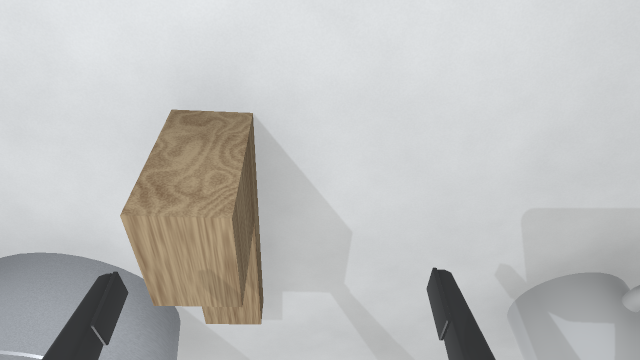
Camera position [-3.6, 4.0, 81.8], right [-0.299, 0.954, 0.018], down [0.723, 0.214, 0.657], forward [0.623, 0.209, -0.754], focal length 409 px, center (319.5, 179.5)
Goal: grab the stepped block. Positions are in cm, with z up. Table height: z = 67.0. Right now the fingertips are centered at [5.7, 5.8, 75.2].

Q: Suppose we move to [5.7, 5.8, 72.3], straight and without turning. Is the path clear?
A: No.
